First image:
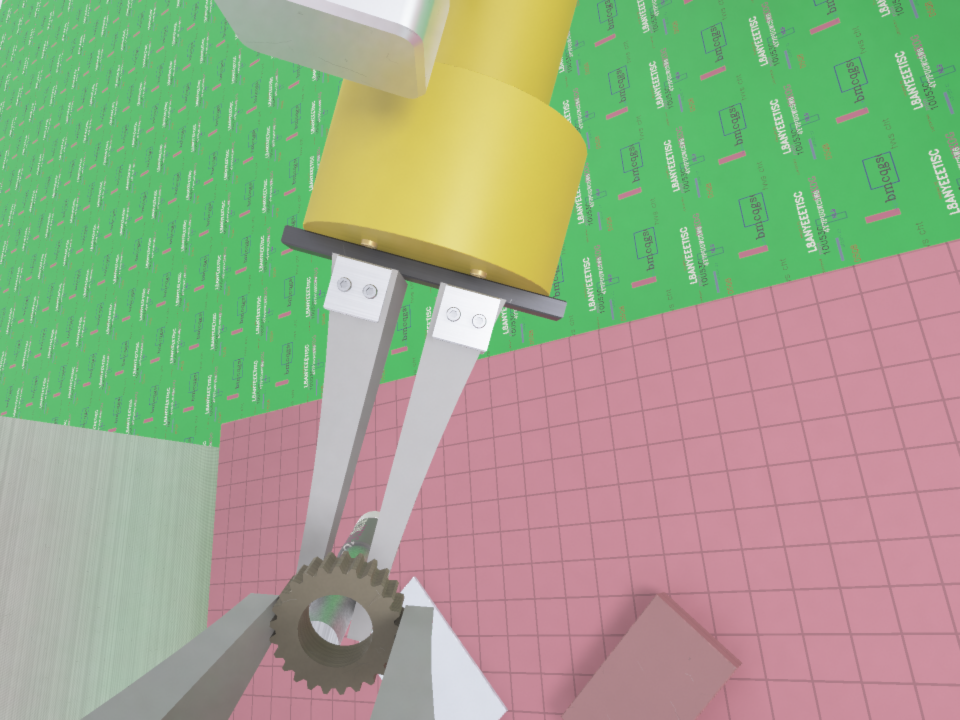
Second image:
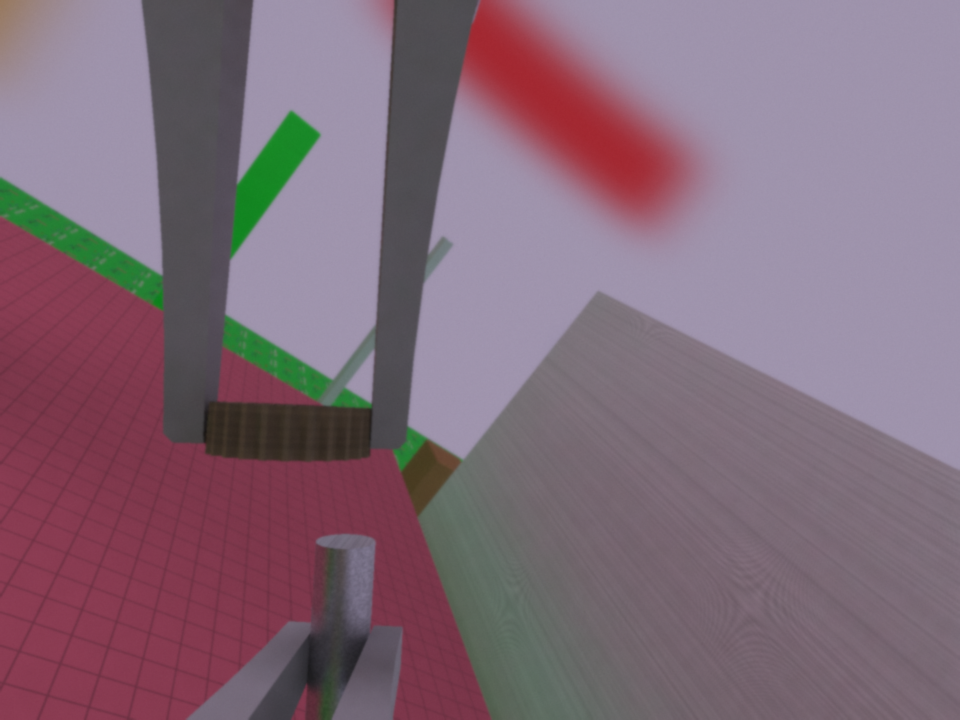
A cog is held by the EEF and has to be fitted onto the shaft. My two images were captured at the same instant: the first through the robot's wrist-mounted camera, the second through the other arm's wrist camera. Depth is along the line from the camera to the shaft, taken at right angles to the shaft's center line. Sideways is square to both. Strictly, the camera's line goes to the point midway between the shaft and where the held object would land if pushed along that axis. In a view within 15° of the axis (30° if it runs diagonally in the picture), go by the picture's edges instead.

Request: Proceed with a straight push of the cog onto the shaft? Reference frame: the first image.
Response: No. Move the cog 3.1 mm to the left and 23.1 mm away from the viewer. Then guide it straight on.
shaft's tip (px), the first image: [314, 643]
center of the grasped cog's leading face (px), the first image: [344, 611]
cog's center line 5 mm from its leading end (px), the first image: [339, 621]
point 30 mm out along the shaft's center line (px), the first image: [281, 708]
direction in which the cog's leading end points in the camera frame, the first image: [0.00, -0.07, 1.00]
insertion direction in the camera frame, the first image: [0.00, -0.04, 1.00]
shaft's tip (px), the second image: [345, 541]
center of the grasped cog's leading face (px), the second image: [290, 453]
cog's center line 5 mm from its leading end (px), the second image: [292, 428]
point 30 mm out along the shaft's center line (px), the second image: [353, 409]
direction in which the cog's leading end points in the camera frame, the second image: [-0.05, 1.00, -0.07]
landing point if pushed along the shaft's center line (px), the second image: [283, 567]
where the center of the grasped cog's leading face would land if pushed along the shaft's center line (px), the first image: [360, 576]
